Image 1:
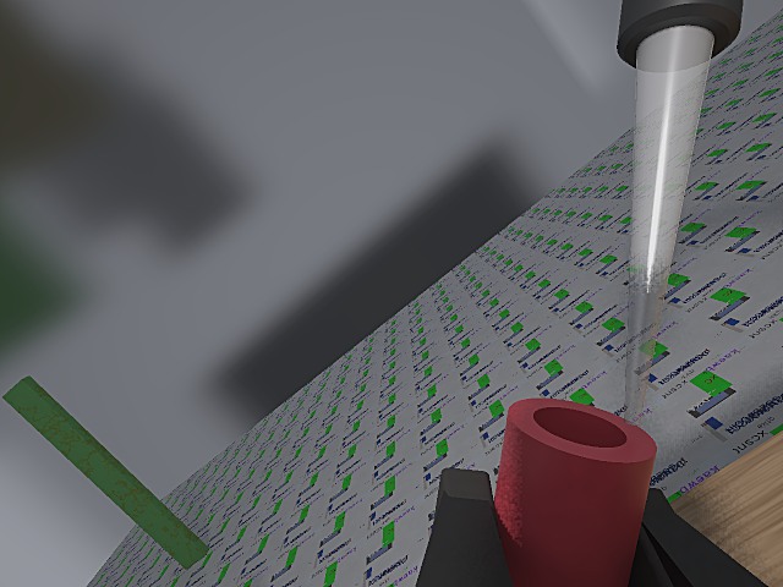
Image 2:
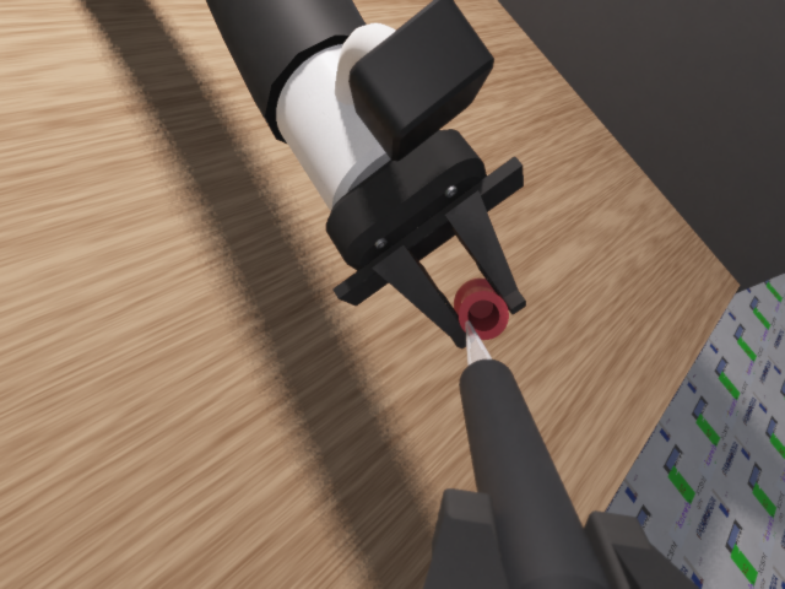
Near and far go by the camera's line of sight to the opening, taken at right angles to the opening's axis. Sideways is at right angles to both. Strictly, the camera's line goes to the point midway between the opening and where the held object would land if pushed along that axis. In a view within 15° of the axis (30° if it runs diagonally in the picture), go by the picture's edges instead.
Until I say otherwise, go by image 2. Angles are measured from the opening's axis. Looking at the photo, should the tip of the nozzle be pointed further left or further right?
It should be pointed further right.
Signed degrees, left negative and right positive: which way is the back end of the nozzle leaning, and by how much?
+6°
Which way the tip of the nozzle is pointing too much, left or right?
It points too much to the left.
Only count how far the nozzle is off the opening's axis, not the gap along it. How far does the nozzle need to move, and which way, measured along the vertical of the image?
2.7 mm toward the top
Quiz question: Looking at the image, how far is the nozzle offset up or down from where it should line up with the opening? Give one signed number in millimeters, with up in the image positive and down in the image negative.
-2.7 mm
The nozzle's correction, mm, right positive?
5.6 mm
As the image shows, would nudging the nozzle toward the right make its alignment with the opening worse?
No
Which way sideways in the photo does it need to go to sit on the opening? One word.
right
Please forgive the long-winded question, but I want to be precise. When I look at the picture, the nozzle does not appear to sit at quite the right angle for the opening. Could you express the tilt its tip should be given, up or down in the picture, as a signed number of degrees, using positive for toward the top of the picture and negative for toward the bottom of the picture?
-12°
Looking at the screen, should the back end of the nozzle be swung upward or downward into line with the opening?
upward
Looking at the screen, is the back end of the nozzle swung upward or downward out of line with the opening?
downward
